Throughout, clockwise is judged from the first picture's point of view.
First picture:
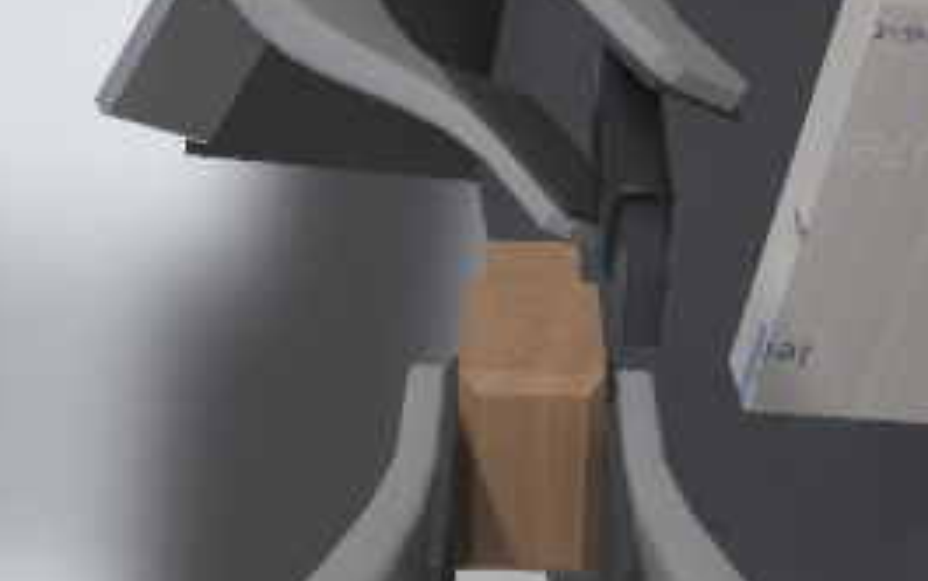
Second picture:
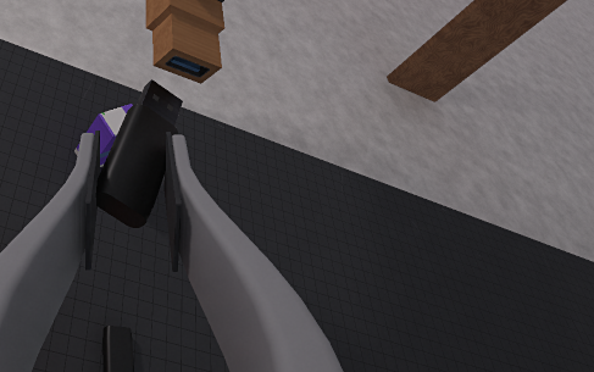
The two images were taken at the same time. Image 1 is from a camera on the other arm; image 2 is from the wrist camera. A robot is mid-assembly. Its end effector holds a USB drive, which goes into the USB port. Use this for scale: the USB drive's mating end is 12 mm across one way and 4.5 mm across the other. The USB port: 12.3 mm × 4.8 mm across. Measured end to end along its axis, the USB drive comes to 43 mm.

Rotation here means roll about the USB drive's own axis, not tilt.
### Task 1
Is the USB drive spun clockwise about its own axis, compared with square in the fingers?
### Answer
No

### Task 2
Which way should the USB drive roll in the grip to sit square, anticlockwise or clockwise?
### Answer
Clockwise
